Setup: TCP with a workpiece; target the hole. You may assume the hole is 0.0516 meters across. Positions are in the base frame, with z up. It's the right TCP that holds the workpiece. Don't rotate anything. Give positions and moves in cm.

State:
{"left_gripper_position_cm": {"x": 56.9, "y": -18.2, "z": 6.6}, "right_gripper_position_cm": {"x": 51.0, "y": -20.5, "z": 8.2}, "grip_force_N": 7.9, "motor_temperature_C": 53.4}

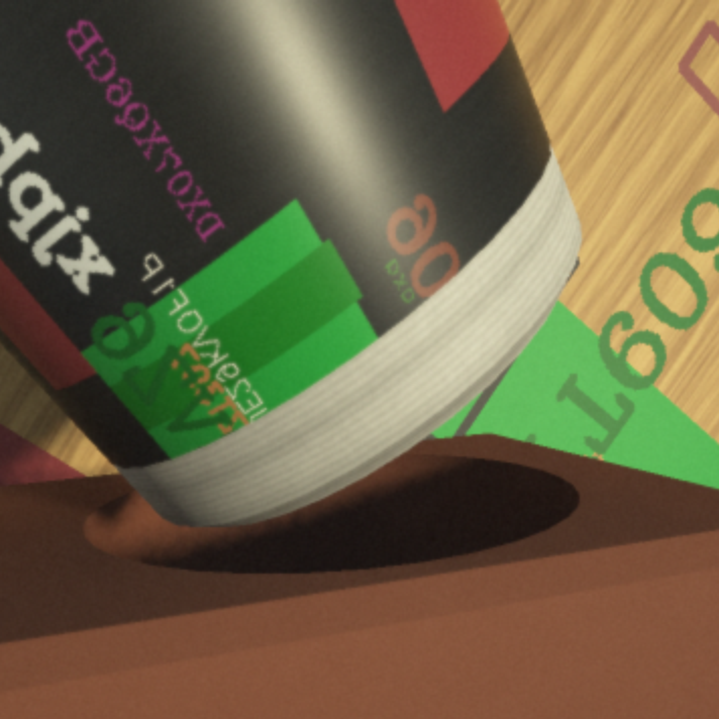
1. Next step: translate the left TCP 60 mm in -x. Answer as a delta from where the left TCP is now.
{"x": -6.0, "y": 0.0, "z": 0.0}
